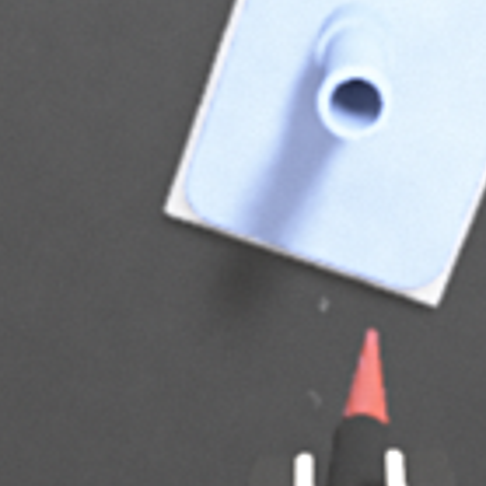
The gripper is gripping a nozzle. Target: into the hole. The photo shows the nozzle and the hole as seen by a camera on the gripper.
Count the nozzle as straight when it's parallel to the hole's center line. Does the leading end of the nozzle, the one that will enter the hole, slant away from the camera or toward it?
away
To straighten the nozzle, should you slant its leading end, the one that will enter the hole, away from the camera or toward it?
toward
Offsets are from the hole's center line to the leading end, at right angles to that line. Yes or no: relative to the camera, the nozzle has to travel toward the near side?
Yes
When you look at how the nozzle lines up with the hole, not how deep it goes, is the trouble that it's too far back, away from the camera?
Yes
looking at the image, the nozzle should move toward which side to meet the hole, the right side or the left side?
the left side
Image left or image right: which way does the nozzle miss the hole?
Image right
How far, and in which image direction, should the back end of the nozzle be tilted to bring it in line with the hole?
2° to the right
